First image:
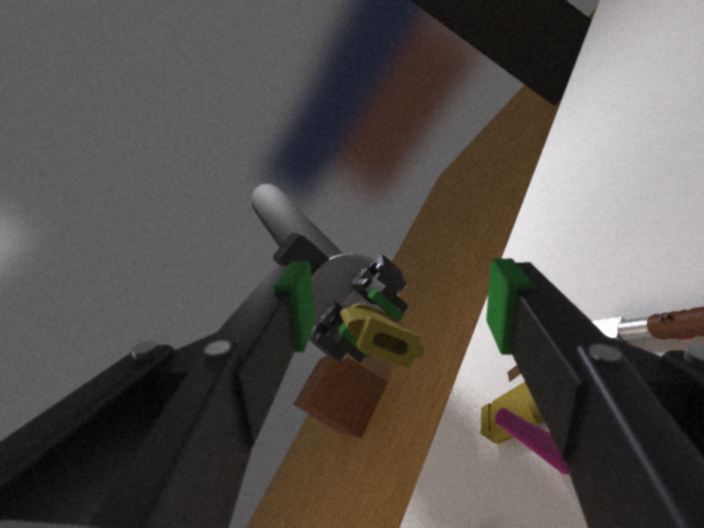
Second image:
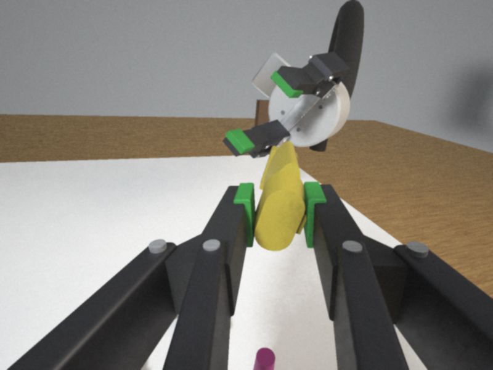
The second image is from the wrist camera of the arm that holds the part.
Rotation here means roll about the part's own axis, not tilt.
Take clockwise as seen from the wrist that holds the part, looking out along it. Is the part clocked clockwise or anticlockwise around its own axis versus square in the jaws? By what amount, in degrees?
Clockwise, 20 deg
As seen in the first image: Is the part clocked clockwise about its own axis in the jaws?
No
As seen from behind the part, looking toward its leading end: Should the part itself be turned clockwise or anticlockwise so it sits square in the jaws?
Anticlockwise
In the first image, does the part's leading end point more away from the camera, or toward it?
Toward
